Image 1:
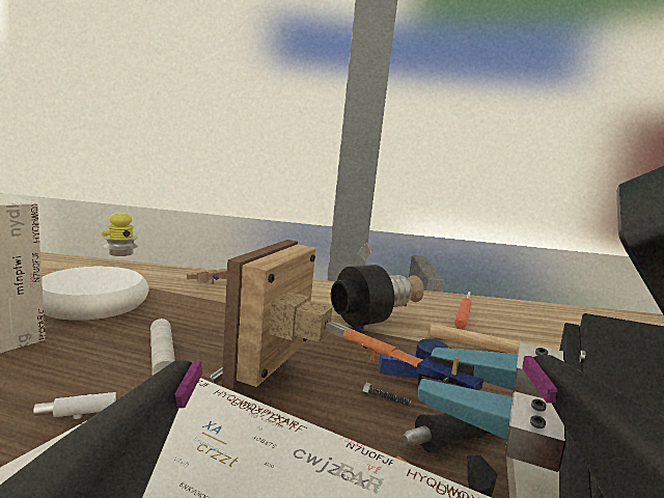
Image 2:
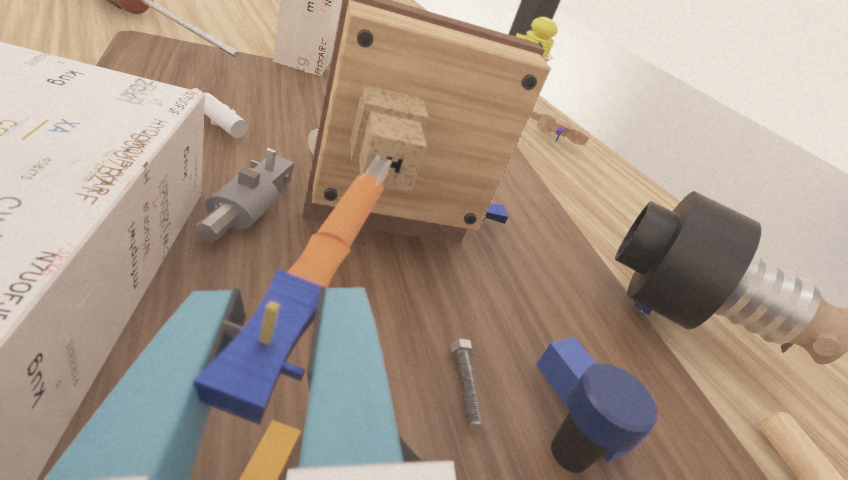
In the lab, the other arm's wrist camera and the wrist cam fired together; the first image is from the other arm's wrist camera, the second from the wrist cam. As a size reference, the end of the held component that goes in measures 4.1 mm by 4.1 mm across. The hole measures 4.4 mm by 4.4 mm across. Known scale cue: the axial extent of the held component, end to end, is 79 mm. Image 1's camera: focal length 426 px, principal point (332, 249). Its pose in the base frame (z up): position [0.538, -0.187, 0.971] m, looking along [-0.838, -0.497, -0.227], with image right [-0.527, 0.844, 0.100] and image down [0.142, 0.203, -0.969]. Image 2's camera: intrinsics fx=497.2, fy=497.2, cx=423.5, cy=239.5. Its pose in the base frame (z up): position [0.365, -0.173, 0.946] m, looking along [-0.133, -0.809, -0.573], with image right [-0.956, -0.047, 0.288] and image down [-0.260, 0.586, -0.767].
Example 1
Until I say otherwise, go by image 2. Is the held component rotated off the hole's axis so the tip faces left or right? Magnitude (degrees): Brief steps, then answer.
Tip at (383, 162)
50 mm back along its center line: (312, 272)
If it were straight, that would be at (401, 299)
The difference has a component of 83.1 px left
At about 5.57 px/mm, that's 83.1 / 5.57 = 14.9 mm
Its rear end leans asin(14.9 / 50) = 17° that way, so its tip points right
=> right, 17°
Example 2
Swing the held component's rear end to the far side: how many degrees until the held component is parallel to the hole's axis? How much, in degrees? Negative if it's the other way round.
9
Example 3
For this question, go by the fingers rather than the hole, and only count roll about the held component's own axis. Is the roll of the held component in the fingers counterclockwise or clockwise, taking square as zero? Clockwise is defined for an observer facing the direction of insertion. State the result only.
clockwise
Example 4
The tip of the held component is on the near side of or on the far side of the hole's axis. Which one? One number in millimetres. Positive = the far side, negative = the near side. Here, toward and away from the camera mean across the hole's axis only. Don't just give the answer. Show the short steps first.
Image 2: tip at (383, 162), hole at (393, 164)
Image 1: tip at (327, 325), hole at (326, 324)
Let g be the gap along the axis, d the offset away from image 2's camera, and s the offset to the right in image 2
s ≈ -2.4 mm
In image 2 it looks -1.0 mm out along the axis: 0.51 g + 0.86 d + 0.02 s = -1.0
In image 1 it looks 0.5 mm out along the axis: 0.95 g + 0.23 d + 0.22 s = 0.5
Solving: g = 1.6 mm, d = -2.0 mm
=> -2.0
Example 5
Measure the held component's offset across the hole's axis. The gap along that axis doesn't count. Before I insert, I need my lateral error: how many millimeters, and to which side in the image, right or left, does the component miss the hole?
2.4 mm, left
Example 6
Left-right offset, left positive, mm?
2.4 mm
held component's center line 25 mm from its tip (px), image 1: (366, 341)
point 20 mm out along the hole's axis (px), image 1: (362, 333)
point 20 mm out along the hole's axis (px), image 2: (400, 207)
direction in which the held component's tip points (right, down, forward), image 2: [0.19, -0.52, 0.83]
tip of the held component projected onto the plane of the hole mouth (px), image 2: (383, 159)
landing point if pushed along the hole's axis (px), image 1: (324, 324)
